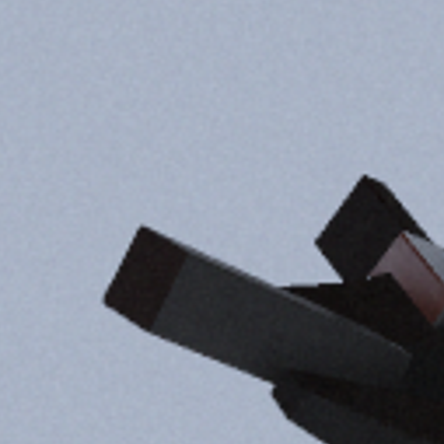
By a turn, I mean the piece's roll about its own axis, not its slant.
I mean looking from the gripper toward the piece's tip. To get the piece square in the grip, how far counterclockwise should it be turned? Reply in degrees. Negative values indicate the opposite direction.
17
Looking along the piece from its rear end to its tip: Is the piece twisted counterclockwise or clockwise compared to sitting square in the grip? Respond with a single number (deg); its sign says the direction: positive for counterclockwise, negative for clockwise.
-17
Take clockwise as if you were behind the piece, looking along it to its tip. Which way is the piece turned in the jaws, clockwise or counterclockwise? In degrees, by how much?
clockwise, 17 deg
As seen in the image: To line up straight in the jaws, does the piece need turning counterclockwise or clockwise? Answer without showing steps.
clockwise
